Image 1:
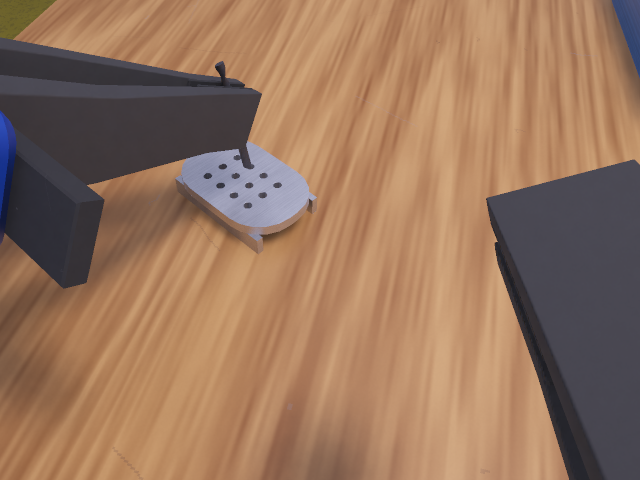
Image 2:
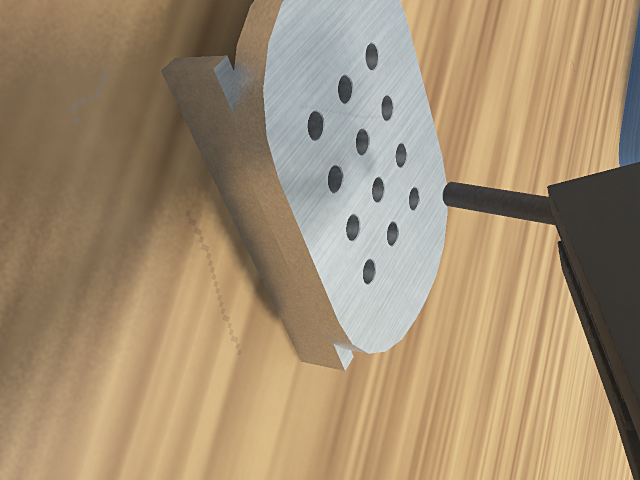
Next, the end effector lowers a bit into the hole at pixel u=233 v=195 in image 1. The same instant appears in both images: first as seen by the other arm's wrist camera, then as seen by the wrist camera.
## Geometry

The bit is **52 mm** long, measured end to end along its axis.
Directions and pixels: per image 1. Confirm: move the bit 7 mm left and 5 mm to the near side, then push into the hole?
No. Swing the bit's back end 7° right and 5° to the far side, pivoting on its leading end. Then make that move, and guide it straight in.
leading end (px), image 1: [247, 165]
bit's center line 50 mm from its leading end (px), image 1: [220, 68]
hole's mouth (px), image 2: [353, 227]
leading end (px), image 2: [447, 193]
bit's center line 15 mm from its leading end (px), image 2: [547, 210]
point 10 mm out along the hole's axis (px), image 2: [416, 233]
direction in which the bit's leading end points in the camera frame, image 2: [-0.76, -0.18, 0.63]
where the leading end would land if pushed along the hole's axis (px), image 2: [378, 189]
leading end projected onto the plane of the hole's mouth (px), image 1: [249, 185]

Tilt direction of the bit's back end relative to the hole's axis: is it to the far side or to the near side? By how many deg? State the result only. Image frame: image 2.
near side, 7°

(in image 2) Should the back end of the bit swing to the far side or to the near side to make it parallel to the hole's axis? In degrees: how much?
far side, 7°
